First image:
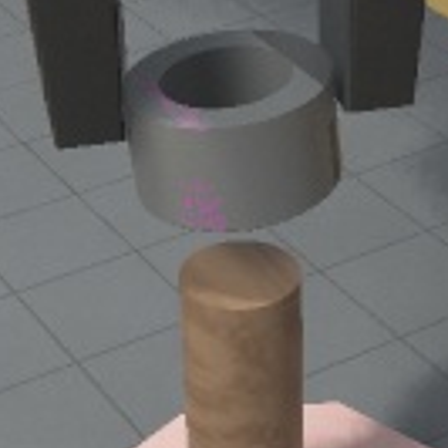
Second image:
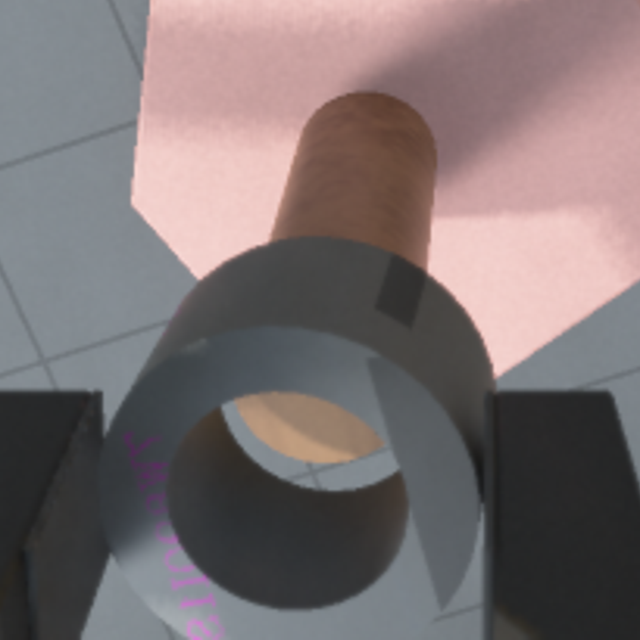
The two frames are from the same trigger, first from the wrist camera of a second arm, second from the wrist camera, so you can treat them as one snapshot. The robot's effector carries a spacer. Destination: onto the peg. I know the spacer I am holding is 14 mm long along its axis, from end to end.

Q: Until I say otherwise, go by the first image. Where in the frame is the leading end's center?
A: [239, 177]
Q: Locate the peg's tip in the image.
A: [240, 273]
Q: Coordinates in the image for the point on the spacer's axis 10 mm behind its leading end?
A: [230, 106]
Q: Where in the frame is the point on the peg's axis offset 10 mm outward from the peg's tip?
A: [238, 204]
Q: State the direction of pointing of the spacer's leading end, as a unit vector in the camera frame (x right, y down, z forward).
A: [0.10, 0.89, 0.45]
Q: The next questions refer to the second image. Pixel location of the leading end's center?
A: [326, 393]
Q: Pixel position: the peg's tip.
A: [324, 380]
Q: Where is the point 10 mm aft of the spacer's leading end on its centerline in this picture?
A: [299, 468]
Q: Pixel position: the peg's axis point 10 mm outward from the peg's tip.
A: [311, 450]
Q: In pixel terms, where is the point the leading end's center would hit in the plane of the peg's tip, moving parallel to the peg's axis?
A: [339, 322]
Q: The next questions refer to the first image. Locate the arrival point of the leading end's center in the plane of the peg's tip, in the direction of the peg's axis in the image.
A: [241, 249]
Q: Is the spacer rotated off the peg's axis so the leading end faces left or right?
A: Right
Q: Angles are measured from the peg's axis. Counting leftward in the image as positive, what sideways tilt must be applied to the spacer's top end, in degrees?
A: -5°
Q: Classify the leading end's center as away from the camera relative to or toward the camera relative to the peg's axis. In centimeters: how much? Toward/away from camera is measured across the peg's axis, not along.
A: Away, 0.5 cm
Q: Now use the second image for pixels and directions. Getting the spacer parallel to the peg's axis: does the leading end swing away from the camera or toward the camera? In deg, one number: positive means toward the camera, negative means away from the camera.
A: 0
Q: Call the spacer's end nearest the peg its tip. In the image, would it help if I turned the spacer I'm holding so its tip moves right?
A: No
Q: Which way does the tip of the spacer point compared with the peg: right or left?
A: Right
